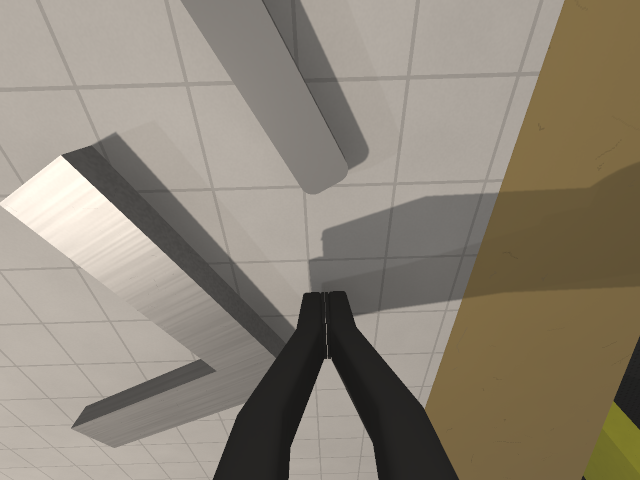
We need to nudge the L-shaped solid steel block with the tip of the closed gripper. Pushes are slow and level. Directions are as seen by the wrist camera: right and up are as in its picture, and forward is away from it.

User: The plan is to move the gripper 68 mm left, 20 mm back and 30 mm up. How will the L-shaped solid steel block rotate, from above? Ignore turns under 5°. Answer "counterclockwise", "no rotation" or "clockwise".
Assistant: counterclockwise
